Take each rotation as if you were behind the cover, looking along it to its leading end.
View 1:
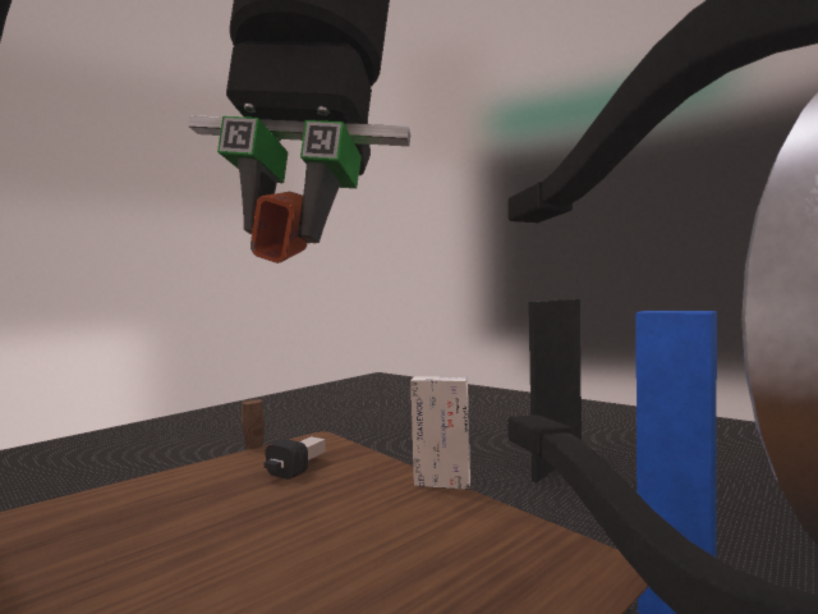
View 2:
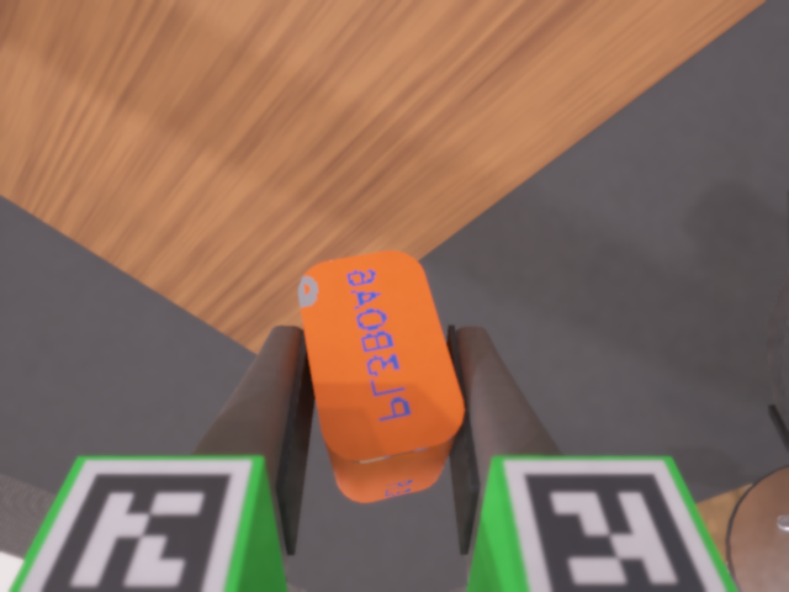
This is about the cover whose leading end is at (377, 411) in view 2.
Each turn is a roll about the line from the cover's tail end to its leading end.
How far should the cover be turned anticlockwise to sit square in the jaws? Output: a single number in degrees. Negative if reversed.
-12.6
